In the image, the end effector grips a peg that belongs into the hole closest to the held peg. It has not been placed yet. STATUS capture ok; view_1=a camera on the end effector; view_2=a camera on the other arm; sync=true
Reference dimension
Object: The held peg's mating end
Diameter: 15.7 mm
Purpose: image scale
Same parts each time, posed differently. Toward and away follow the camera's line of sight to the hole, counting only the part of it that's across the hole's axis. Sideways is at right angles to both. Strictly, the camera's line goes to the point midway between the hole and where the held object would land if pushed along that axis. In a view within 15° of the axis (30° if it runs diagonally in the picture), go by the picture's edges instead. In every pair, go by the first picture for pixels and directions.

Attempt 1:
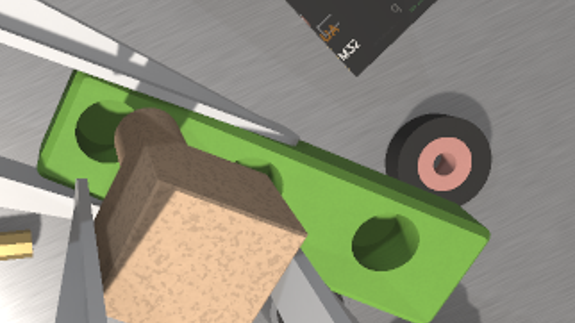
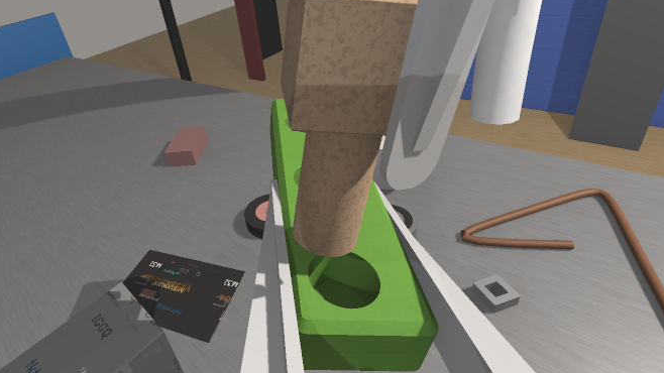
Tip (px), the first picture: (147, 138)

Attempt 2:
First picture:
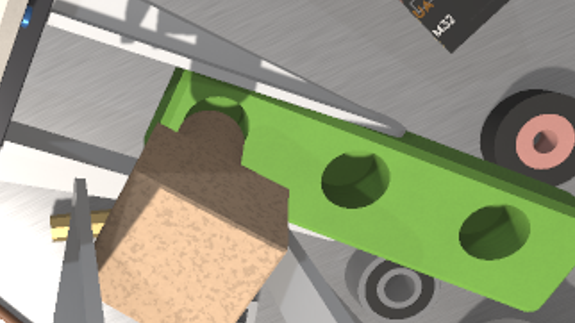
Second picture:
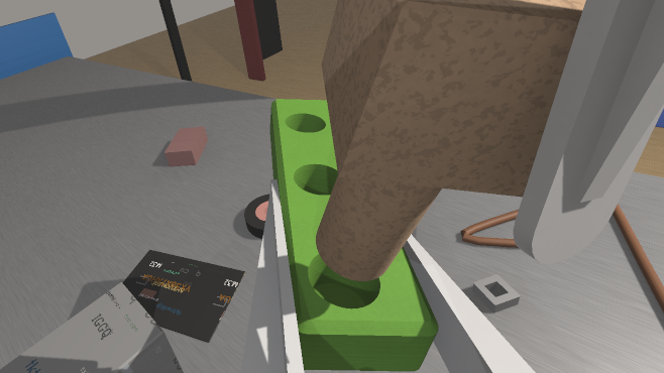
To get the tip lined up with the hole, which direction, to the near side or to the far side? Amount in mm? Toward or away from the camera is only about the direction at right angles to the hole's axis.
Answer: Far side, 3.0 mm
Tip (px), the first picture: (209, 141)

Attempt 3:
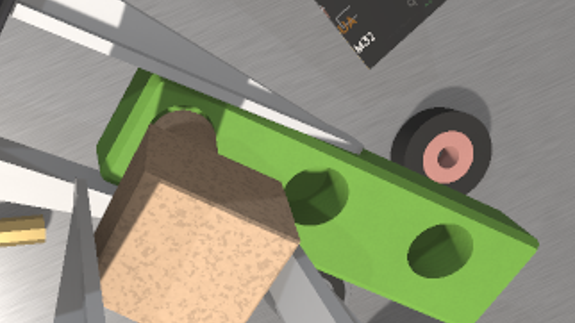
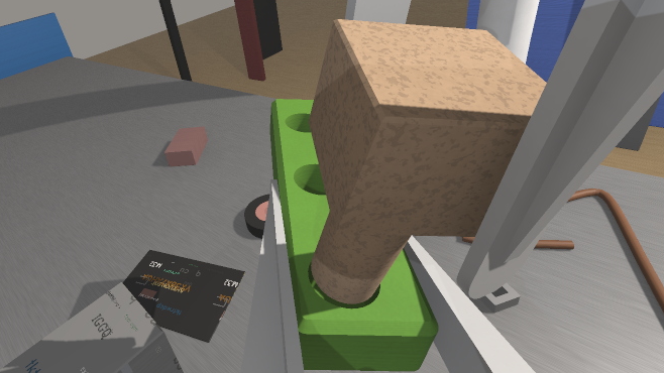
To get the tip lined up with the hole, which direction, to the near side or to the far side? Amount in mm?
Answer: Near side, 0.2 mm
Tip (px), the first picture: (182, 140)

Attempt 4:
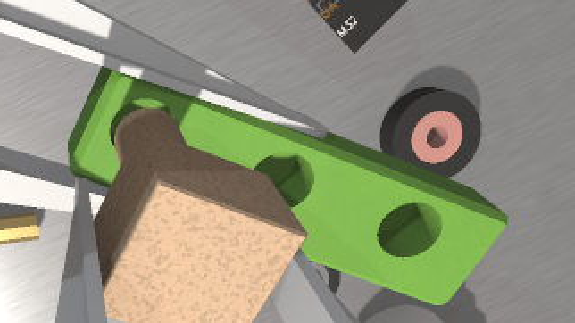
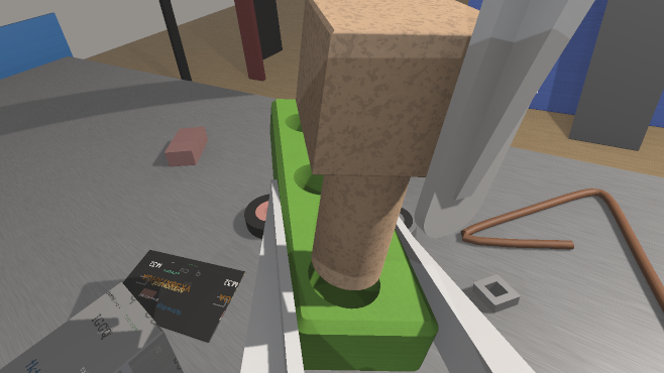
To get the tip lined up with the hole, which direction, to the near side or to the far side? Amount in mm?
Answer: Far side, 0.4 mm
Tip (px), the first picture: (147, 138)

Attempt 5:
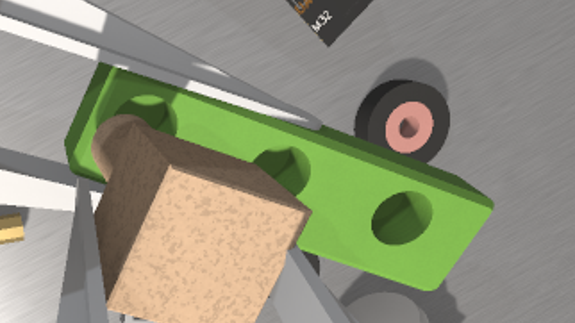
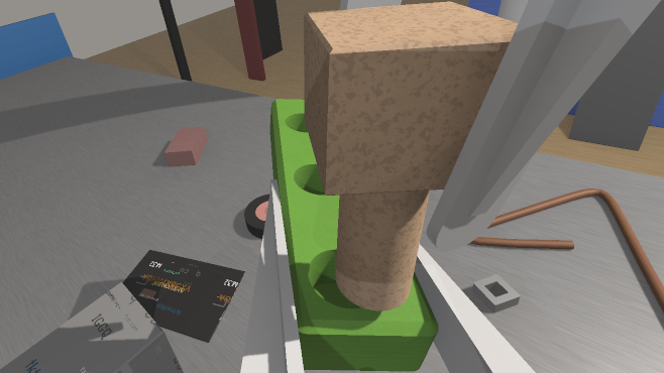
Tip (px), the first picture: (123, 145)

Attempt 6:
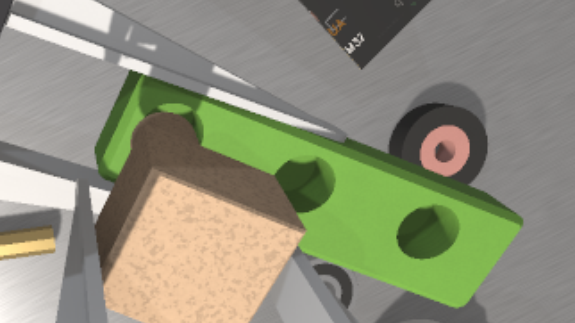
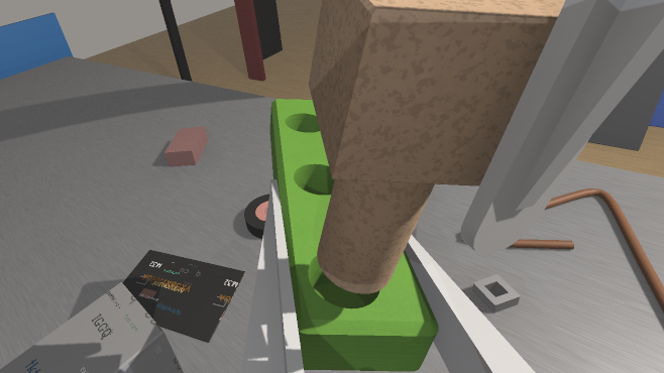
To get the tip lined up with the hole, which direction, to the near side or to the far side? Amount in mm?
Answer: Far side, 3.6 mm
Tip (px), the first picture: (163, 142)
